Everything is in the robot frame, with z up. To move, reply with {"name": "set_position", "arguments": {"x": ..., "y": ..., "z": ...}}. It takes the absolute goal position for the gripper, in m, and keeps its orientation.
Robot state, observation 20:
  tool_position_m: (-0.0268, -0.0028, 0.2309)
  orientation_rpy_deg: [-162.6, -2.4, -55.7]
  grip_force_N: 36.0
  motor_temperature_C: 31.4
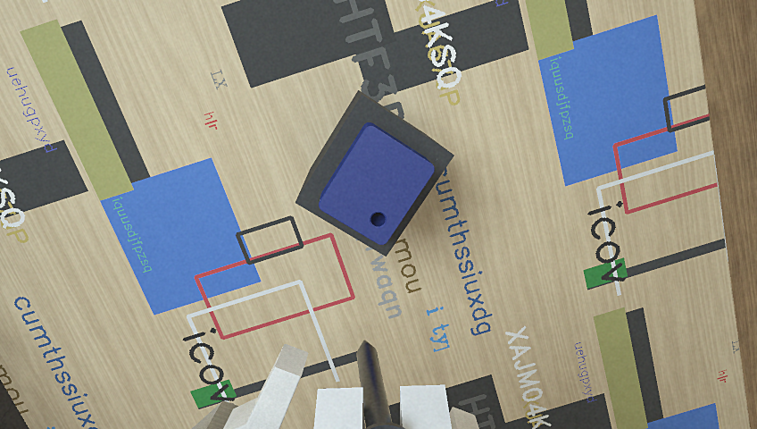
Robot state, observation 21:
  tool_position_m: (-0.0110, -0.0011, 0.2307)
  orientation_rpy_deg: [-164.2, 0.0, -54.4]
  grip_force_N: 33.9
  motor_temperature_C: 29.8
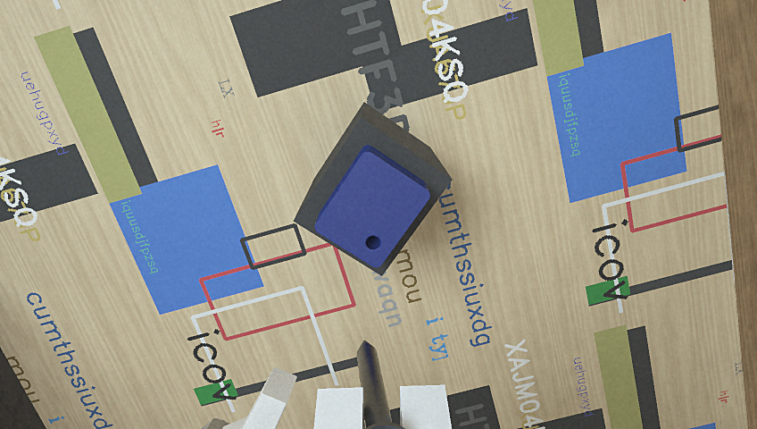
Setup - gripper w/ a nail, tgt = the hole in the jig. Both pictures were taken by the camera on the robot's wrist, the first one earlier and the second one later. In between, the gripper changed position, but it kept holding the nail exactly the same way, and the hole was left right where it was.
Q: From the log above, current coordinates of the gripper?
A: (-0.0110, -0.0011, 0.2307)
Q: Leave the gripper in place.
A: {"name": "set_position", "arguments": {"x": -0.0110, "y": -0.0011, "z": 0.2307}}
